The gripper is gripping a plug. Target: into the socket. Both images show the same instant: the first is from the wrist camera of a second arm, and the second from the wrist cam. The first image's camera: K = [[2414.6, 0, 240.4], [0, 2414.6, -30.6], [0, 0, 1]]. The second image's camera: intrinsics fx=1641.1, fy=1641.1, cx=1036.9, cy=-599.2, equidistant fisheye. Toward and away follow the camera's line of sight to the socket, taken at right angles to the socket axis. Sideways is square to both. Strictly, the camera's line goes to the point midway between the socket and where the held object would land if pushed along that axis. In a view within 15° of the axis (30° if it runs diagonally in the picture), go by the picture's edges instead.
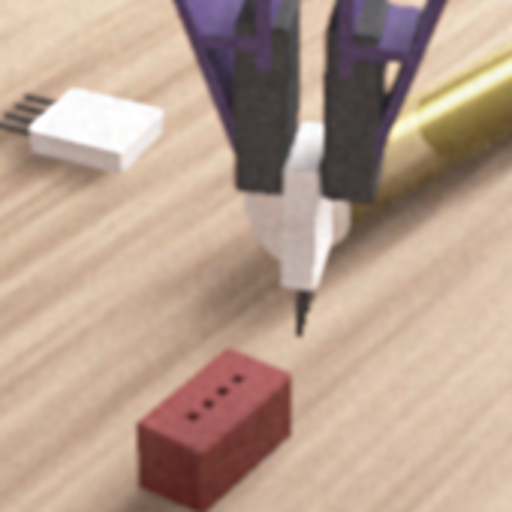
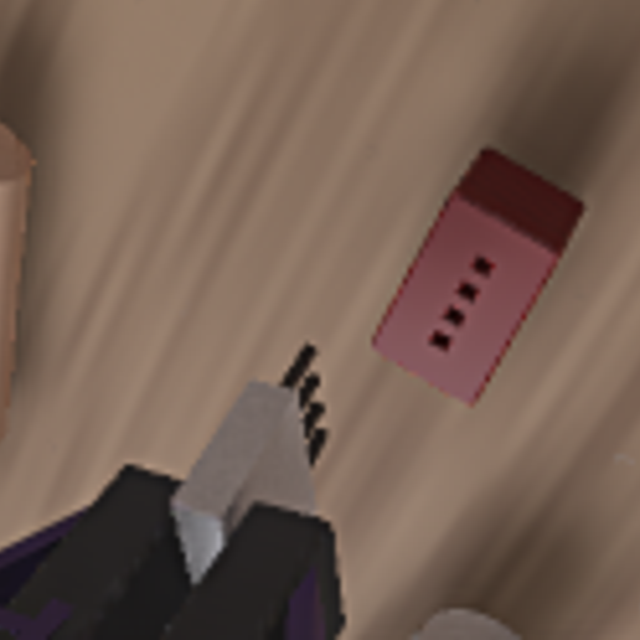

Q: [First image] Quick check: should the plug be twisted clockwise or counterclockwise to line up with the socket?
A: clockwise
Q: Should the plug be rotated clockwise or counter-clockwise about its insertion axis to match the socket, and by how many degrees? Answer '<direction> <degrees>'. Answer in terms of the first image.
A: clockwise 25
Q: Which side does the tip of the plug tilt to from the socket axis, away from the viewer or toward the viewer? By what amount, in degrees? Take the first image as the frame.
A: toward, 6°
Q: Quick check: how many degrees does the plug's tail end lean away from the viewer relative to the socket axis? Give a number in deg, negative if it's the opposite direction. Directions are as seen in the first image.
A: +6
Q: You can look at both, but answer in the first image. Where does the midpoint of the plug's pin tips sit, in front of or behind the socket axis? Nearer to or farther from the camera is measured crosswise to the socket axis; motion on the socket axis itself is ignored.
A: behind
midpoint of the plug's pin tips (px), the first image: (305, 317)
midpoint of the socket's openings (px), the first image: (215, 397)
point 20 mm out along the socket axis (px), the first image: (214, 275)
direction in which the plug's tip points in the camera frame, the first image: [-0.02, 0.94, 0.35]
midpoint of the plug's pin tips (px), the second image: (316, 391)
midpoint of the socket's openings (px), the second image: (461, 304)
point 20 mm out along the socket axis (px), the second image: (393, 415)
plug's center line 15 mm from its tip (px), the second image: (258, 492)
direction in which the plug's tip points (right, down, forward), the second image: [-0.02, -0.09, 1.00]
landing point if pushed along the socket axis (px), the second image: (352, 341)
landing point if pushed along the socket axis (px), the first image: (304, 375)
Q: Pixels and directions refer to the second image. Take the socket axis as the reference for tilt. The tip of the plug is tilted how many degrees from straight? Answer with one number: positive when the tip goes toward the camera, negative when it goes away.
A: +5°
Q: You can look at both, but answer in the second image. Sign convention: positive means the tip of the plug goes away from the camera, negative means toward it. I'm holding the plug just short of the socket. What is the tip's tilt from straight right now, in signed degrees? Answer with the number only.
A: -5
